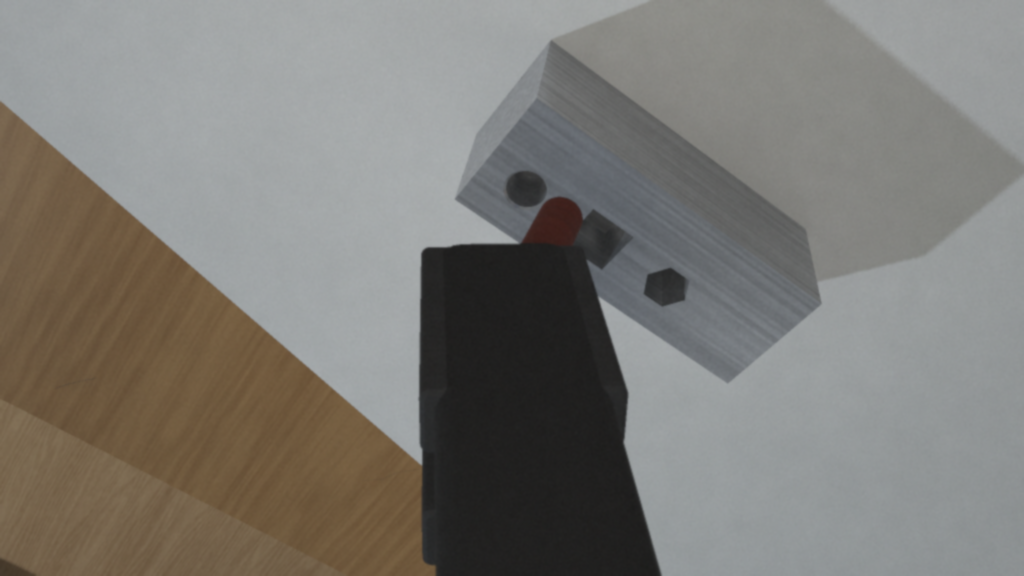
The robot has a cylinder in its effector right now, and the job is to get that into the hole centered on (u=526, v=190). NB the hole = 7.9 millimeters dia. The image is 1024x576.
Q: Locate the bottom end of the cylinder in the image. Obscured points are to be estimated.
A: [561, 215]
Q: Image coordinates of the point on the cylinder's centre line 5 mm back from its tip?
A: [555, 227]
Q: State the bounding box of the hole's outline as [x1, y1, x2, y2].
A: [505, 172, 546, 208]
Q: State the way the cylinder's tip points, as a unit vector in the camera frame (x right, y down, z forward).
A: [0.23, -0.44, 0.87]
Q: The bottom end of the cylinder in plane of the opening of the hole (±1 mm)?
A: No
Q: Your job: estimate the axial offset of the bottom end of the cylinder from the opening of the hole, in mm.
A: 23.4
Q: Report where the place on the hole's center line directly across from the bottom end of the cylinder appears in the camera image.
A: [511, 256]
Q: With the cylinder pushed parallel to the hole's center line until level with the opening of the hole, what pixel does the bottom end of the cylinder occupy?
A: [572, 151]
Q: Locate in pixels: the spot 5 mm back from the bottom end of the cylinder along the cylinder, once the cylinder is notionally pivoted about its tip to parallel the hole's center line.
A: [559, 231]
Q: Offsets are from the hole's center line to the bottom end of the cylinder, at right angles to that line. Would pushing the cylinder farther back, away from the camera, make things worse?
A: No
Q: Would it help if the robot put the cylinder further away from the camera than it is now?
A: Yes
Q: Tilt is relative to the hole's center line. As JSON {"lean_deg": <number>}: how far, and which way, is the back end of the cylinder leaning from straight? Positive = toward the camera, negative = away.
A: {"lean_deg": 7}
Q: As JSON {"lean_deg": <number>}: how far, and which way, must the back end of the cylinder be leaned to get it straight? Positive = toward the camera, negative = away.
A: {"lean_deg": -7}
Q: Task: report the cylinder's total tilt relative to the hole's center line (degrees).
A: 10
